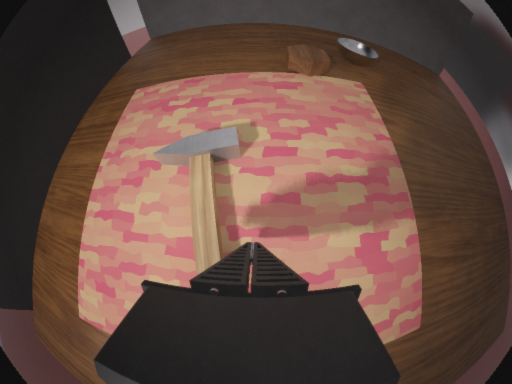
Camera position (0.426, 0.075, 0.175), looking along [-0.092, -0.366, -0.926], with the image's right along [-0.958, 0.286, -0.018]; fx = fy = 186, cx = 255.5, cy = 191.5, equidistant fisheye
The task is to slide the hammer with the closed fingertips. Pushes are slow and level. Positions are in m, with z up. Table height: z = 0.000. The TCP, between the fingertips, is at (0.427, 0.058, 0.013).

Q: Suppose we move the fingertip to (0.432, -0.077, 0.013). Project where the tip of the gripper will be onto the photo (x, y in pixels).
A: (216, 129)

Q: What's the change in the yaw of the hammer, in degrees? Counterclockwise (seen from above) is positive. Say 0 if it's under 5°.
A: 40
